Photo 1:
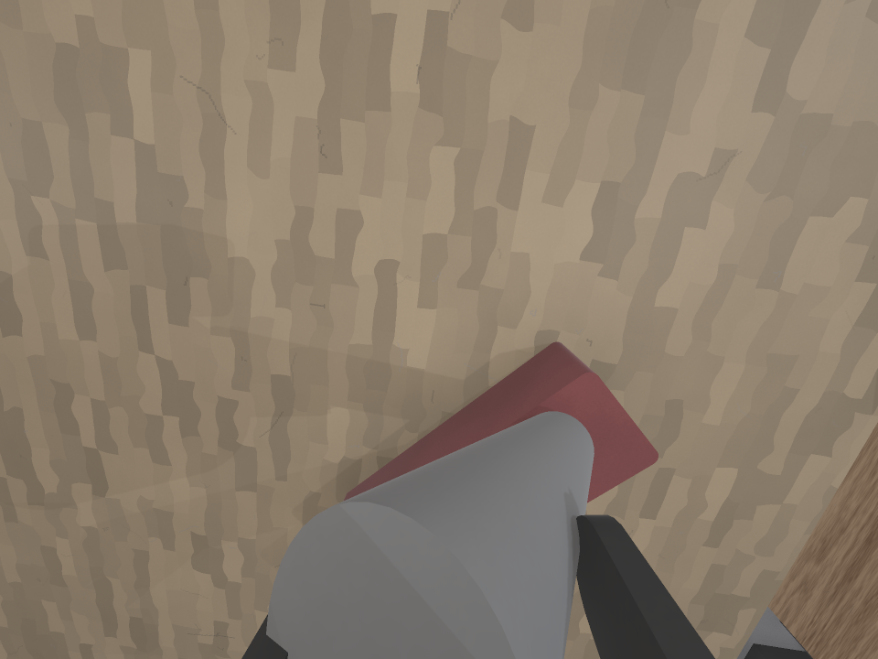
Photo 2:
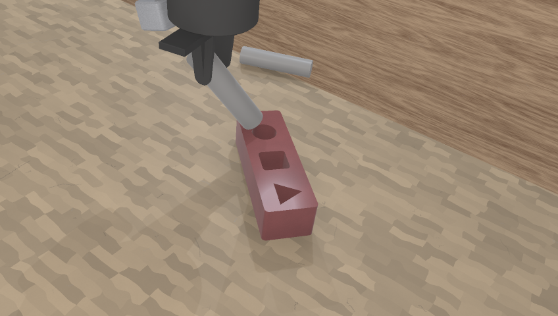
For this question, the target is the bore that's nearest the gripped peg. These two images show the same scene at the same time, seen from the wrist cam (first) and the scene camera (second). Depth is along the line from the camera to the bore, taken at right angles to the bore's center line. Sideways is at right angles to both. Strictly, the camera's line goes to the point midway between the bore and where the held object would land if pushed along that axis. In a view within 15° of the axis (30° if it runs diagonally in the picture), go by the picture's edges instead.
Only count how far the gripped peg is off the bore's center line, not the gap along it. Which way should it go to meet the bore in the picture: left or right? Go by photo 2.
Right

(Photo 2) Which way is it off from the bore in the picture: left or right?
Left

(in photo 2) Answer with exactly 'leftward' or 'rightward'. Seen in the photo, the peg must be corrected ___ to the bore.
rightward

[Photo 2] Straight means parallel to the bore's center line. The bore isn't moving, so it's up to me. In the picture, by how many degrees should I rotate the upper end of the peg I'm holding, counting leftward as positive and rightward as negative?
-31°

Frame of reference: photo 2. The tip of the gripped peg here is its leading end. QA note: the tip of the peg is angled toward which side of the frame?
Right

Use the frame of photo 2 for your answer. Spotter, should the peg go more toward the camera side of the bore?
Yes

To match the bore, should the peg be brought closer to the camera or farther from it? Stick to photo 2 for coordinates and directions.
Closer

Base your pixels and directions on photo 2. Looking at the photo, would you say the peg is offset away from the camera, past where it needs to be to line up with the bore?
Yes

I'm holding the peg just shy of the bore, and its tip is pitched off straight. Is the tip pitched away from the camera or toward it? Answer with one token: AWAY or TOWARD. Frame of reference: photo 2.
AWAY

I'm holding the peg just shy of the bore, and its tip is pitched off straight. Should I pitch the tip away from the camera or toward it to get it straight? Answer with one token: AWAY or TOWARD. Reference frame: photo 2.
TOWARD
